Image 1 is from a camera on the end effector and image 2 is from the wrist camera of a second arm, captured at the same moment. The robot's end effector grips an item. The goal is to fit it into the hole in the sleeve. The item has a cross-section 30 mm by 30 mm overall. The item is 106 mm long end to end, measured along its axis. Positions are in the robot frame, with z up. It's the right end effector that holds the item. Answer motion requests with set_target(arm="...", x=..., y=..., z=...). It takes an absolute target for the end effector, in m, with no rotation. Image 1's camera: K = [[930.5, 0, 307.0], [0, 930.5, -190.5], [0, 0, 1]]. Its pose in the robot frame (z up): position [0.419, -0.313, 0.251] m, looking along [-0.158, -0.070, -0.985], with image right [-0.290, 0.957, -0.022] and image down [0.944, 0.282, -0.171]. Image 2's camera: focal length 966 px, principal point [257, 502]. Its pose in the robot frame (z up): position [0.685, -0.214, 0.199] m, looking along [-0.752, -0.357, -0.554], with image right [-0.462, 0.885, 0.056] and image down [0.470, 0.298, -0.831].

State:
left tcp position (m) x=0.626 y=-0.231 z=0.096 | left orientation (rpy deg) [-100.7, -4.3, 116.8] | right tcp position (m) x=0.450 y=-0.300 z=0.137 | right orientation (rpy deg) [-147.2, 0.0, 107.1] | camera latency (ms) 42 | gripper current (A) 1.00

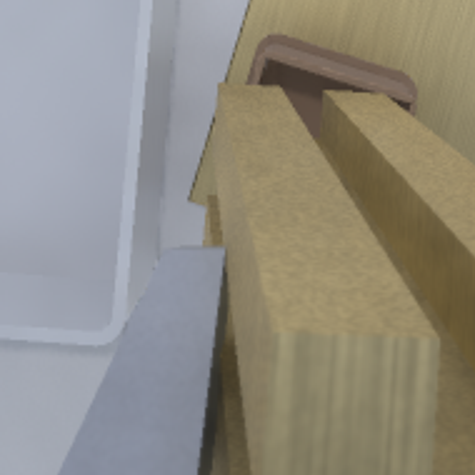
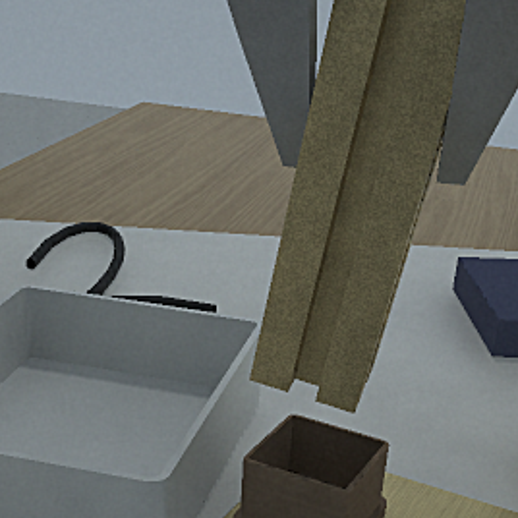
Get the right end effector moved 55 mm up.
set_target(arm="right", x=0.450, y=-0.300, z=0.192)
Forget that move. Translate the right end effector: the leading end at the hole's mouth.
set_target(arm="right", x=0.450, y=-0.296, z=0.113)
